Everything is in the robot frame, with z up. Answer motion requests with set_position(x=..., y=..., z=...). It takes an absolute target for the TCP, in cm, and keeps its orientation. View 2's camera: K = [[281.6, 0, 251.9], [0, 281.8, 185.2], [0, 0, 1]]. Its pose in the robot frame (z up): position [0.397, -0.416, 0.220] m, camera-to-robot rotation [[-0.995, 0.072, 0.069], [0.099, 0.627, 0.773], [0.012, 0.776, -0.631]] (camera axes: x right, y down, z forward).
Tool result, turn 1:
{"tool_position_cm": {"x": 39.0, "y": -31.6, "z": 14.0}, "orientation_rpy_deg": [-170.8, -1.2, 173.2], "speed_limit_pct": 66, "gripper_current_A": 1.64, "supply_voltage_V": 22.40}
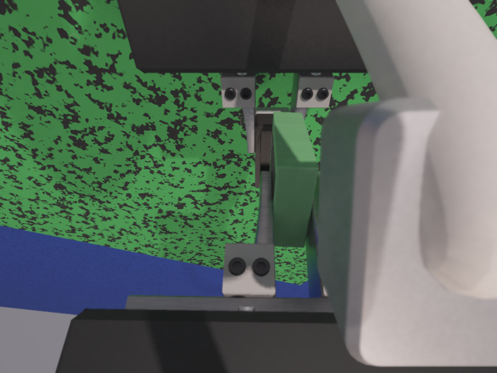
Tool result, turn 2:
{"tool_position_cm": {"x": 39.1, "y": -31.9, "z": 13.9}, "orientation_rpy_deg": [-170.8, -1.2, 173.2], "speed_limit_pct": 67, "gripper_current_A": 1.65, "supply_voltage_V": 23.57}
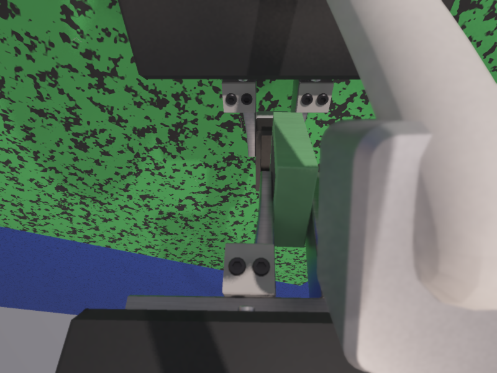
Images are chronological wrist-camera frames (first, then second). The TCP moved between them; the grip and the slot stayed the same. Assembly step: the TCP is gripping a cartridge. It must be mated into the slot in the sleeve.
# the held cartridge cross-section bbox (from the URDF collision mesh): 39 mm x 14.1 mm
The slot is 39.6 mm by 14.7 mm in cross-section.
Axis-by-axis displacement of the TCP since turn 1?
{"x": 0.1, "y": -0.3, "z": -0.1}

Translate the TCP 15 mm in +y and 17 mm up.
set_position(x=39.1, y=-30.4, z=15.6)
